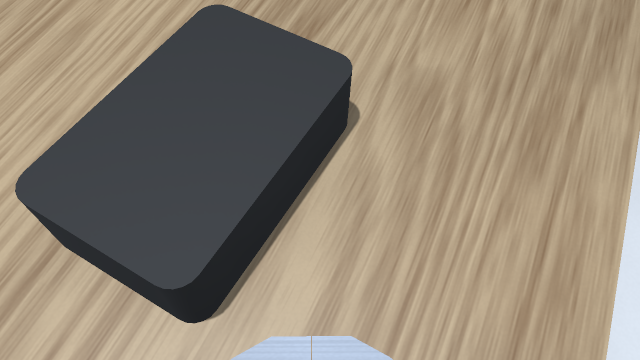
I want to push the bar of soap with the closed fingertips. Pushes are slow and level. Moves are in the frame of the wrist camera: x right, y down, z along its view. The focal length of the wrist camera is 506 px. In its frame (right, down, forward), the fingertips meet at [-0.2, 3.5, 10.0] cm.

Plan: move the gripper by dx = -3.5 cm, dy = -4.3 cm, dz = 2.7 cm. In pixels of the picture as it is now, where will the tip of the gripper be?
[174, 150]

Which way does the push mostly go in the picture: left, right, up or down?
up

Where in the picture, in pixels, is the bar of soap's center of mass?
[206, 147]

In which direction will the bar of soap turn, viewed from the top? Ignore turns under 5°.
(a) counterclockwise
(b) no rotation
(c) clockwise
c

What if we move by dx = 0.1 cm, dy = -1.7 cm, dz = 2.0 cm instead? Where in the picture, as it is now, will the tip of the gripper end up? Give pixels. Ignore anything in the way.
[317, 254]

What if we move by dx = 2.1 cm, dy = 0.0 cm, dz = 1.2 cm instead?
[405, 339]
